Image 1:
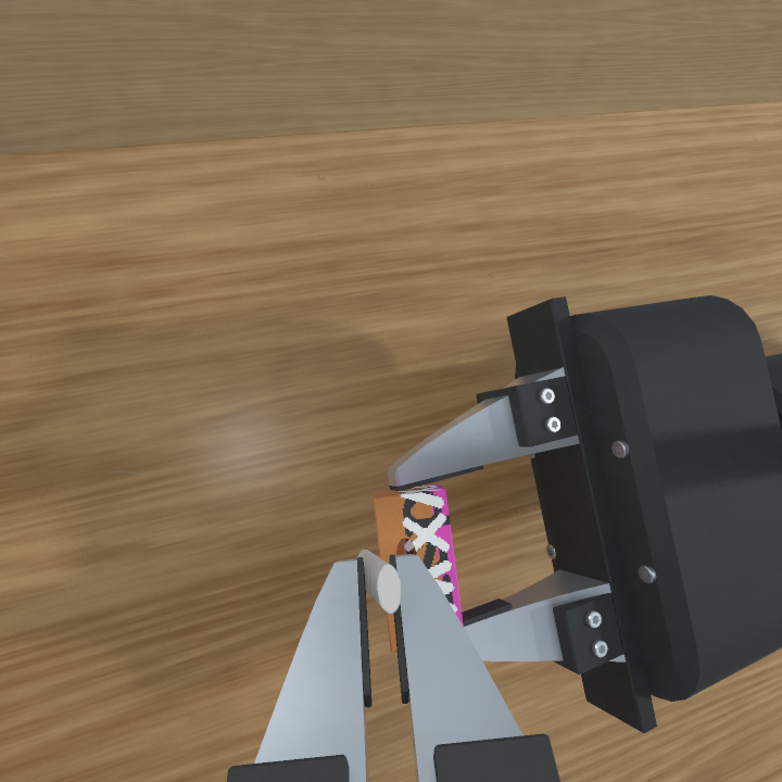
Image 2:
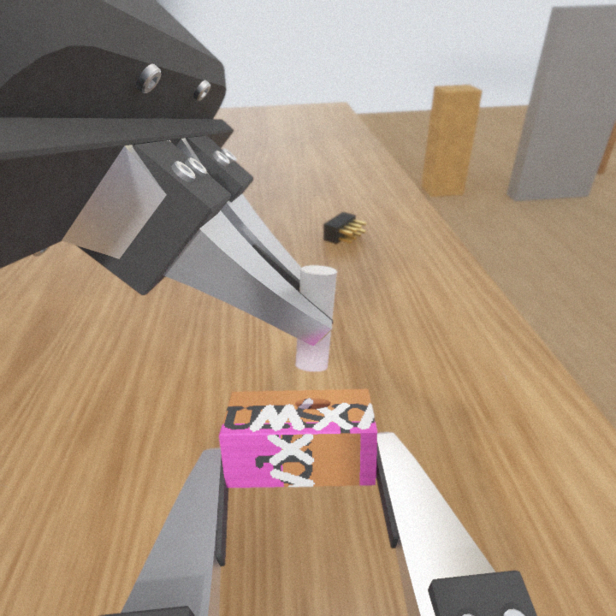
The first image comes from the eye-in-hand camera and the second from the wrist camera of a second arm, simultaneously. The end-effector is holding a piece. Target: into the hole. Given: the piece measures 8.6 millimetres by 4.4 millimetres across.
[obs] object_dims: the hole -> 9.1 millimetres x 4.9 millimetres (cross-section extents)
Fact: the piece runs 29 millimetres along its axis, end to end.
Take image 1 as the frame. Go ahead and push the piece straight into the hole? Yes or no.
No. Tilt the piece's rear end 9 degrees left and 6 degrees down in the image, pivoting on its tip. Roll it 3 degrees counterclockwise, as seen from its rear end. Move the piece 9.8 mm right and 1.4 mm up in the image. Then push it straight in.
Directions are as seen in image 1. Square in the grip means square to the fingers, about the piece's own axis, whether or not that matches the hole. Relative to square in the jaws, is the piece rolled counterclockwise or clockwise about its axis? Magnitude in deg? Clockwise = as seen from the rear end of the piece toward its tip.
0 degrees
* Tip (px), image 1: [365, 568]
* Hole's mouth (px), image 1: [406, 557]
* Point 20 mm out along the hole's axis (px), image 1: [413, 578]
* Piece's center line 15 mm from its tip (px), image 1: [376, 577]
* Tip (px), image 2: [311, 366]
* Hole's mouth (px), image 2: [312, 403]
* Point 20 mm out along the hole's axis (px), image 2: [310, 332]
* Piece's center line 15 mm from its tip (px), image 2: [315, 320]
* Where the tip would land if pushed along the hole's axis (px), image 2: [311, 382]
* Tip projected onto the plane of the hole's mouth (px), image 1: [365, 563]
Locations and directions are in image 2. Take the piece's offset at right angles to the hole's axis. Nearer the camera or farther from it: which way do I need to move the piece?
Nearer the camera.
